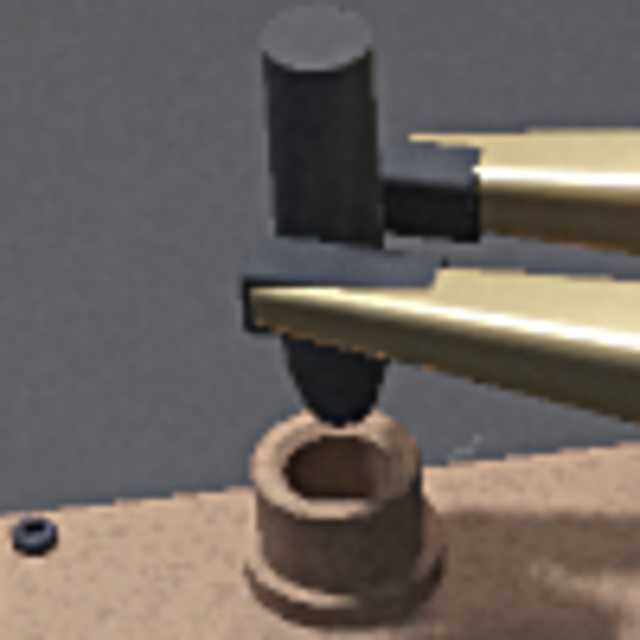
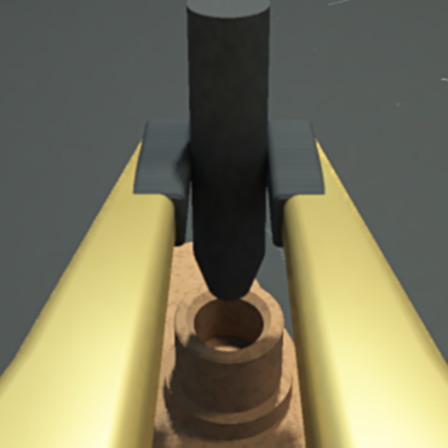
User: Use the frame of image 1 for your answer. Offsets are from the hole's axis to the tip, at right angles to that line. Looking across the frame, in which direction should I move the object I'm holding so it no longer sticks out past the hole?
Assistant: To the left.
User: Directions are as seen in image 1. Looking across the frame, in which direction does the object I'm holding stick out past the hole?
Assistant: To the right.
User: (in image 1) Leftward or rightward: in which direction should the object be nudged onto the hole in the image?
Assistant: Leftward
